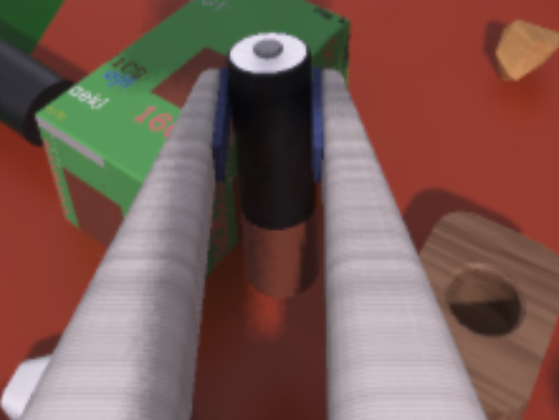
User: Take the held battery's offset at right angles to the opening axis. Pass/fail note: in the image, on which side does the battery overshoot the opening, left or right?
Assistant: Left
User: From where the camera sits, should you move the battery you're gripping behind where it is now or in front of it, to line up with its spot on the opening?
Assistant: Behind
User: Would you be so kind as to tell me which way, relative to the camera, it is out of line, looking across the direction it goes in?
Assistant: Toward the camera
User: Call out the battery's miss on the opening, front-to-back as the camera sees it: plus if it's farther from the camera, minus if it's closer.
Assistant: -10 mm
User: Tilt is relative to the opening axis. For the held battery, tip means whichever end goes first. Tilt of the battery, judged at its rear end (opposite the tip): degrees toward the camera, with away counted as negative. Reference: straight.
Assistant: -10°
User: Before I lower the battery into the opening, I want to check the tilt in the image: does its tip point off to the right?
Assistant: Yes
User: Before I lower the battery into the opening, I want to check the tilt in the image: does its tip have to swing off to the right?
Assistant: No
